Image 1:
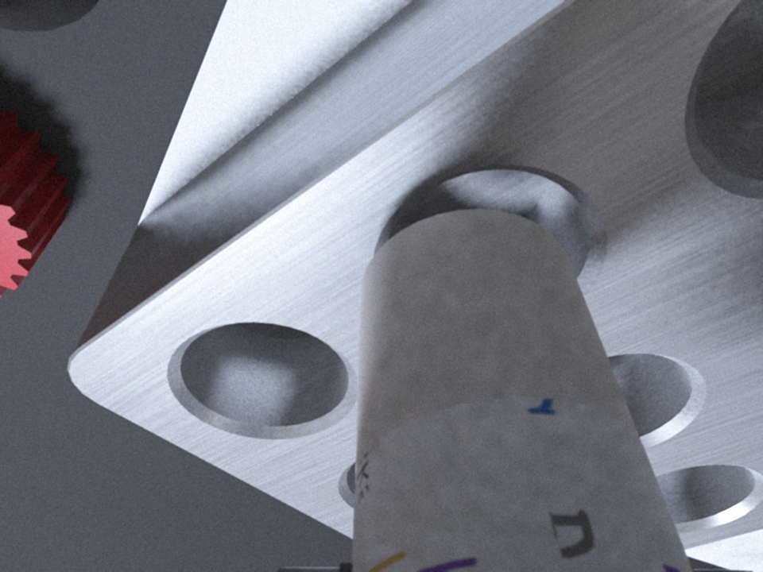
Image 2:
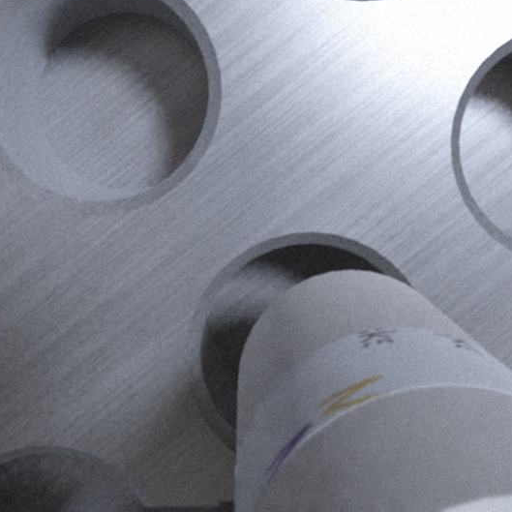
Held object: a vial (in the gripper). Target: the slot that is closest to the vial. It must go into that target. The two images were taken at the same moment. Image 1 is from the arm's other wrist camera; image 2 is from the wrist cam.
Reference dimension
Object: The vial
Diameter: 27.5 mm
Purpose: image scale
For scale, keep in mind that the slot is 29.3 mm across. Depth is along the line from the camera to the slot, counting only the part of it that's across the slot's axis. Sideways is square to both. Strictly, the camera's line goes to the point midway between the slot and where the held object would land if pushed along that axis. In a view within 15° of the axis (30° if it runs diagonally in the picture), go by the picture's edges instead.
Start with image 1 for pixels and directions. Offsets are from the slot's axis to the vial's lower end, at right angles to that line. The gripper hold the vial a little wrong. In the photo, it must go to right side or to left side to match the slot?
Right side
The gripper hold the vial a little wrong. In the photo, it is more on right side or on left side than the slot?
Left side
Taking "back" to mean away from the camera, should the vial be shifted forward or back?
back
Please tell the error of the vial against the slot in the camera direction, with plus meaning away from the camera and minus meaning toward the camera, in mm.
-2.2 mm
